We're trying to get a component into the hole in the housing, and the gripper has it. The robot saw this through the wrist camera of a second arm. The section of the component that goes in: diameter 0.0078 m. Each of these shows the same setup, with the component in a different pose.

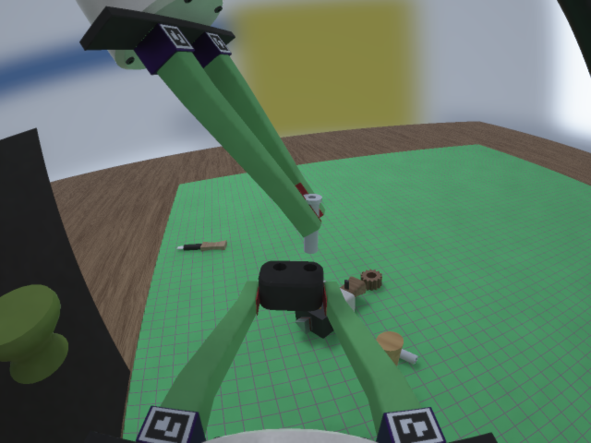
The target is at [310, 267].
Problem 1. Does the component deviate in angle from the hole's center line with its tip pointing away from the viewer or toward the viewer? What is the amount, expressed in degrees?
0 deg
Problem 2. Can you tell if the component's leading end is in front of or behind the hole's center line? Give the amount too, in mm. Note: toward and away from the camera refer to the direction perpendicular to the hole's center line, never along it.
0 mm

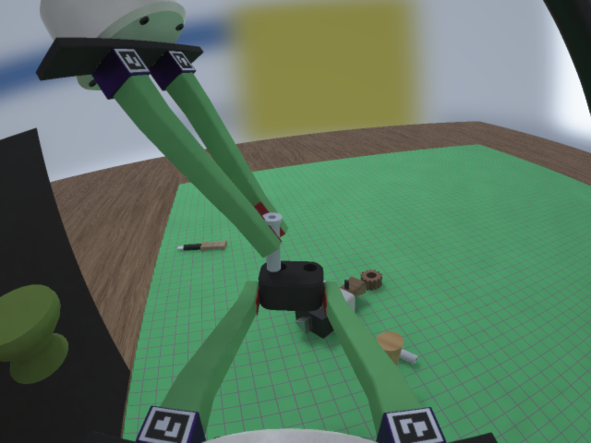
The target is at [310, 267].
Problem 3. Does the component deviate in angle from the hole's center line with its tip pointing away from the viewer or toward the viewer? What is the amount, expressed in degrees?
Away, 2 deg
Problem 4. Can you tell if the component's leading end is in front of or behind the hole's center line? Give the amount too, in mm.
In front, 5 mm

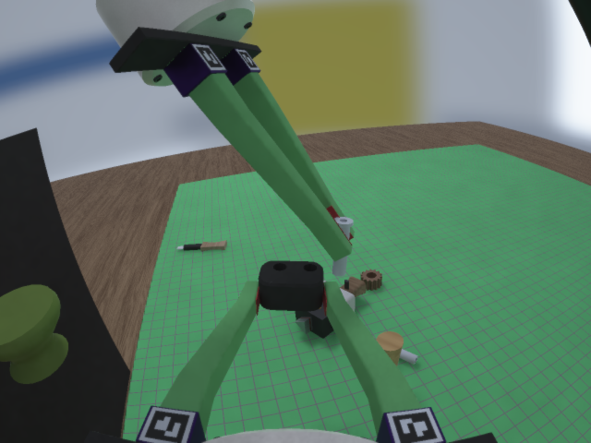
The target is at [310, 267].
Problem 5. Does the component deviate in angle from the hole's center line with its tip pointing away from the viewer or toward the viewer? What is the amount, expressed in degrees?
Toward, 3 deg
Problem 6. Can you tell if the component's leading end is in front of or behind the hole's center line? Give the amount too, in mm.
In front, 4 mm

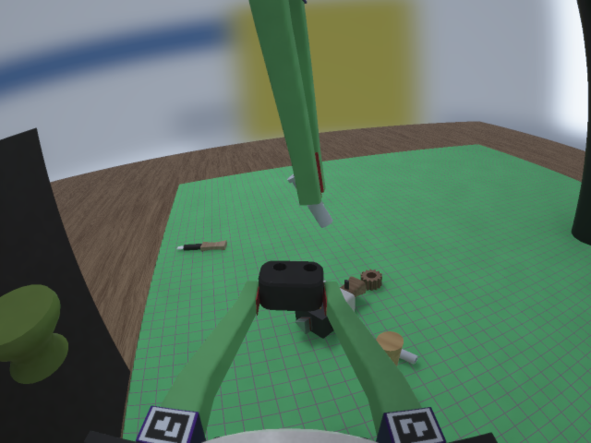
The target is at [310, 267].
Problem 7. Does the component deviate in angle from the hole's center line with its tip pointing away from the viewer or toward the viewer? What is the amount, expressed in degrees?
Toward, 4 deg
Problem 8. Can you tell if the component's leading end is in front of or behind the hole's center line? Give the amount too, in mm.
Behind, 2 mm

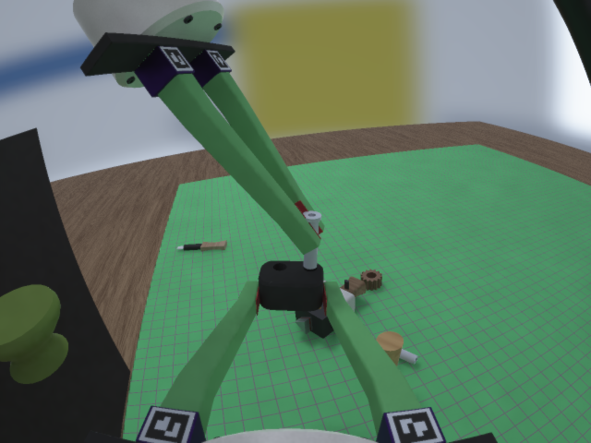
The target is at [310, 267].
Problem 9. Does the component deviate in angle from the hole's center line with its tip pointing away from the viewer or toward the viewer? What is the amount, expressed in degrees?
0 deg
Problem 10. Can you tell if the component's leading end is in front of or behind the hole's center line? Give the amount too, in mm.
0 mm

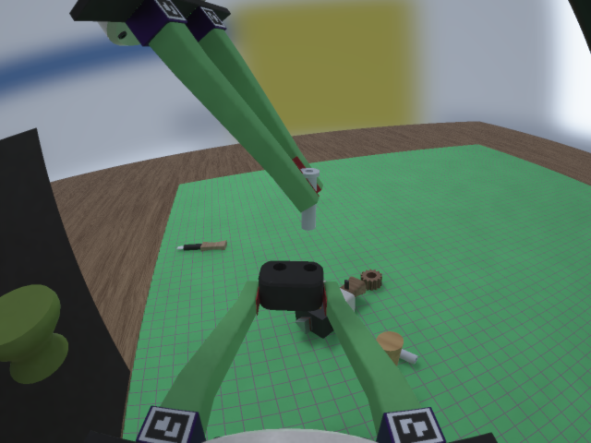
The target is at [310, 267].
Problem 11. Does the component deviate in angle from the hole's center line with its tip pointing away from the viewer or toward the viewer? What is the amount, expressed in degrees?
Away, 2 deg
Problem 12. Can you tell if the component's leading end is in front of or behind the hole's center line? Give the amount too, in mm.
0 mm

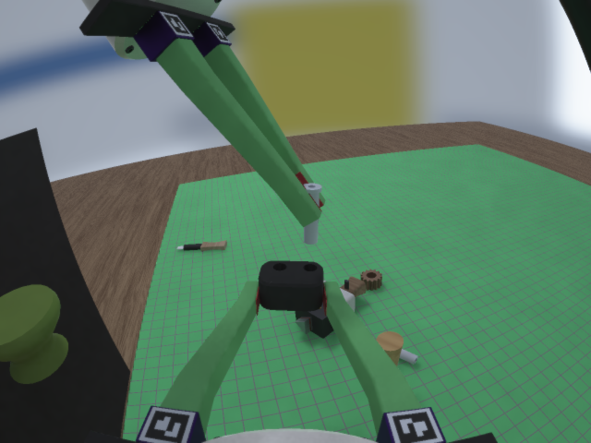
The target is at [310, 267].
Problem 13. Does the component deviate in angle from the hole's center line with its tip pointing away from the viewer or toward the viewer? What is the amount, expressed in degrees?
0 deg
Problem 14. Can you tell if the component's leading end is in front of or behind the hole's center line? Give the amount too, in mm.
0 mm

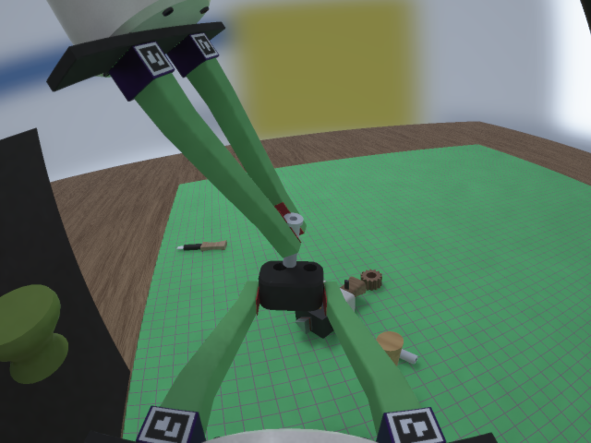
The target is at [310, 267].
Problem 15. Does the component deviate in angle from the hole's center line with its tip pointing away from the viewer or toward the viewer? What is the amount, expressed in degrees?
Away, 10 deg
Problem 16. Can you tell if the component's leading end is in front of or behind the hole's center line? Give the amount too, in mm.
Behind, 3 mm
